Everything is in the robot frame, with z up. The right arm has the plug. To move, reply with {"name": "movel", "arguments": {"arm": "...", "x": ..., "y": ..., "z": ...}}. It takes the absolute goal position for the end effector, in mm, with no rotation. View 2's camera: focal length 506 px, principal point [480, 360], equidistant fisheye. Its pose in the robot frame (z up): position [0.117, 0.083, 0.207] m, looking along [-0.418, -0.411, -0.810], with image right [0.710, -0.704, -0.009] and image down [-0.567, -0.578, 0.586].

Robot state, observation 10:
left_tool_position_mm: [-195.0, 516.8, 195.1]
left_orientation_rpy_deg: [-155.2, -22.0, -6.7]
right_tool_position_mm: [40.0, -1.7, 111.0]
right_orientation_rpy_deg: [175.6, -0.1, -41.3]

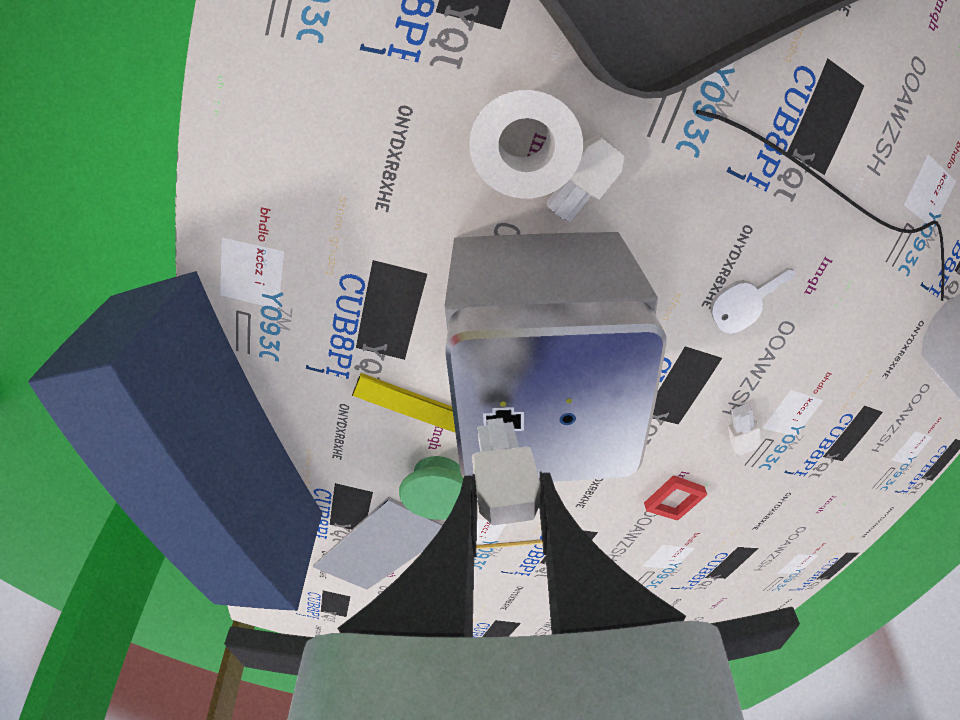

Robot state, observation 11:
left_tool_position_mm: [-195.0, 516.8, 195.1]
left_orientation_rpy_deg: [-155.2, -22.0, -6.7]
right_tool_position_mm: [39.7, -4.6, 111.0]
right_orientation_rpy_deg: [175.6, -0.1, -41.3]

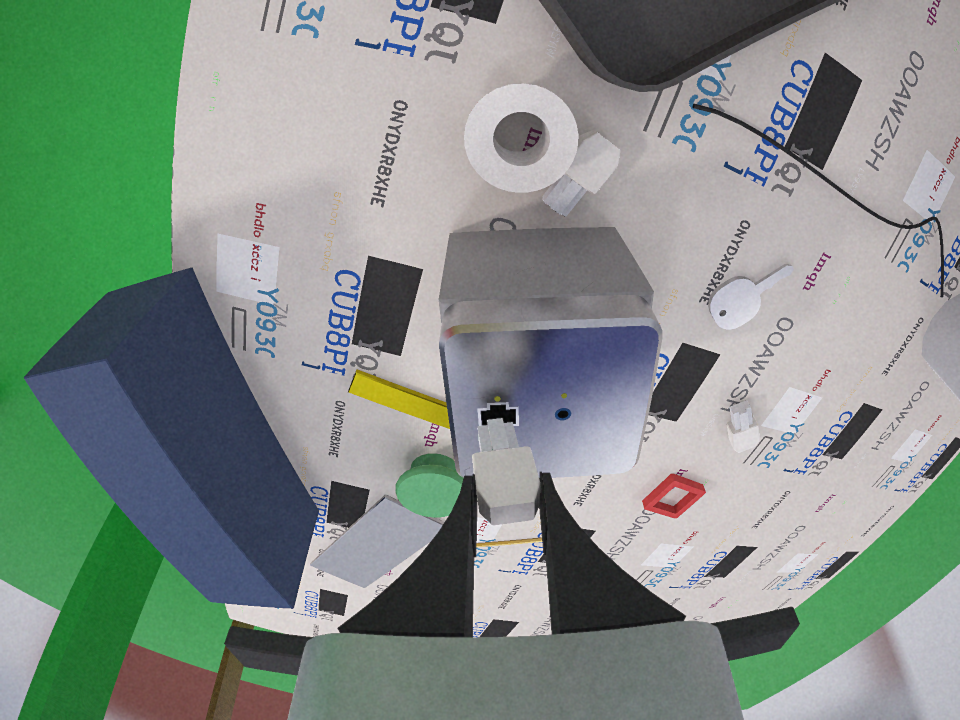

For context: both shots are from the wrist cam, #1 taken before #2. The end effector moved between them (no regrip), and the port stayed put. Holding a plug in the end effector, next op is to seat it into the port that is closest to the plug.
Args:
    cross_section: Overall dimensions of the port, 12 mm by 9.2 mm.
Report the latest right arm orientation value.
[175.6, -0.1, -41.3]
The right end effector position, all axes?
[39.7, -4.6, 111.0]
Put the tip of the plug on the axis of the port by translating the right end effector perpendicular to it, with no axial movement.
{"name": "movel", "arguments": {"arm": "right", "x": 40.0, "y": -6.0, "z": 111.0}}
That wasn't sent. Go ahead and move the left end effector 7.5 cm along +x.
{"name": "movel", "arguments": {"arm": "left", "x": -120.0, "y": 516.8, "z": 195.1}}
